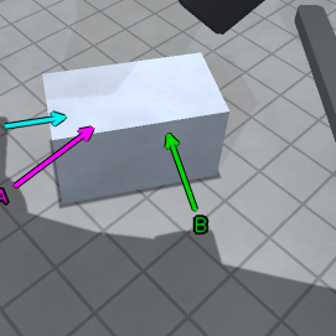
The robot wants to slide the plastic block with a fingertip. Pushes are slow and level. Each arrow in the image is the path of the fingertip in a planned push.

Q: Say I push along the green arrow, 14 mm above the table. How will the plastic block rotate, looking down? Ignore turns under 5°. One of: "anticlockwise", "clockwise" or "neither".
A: anticlockwise
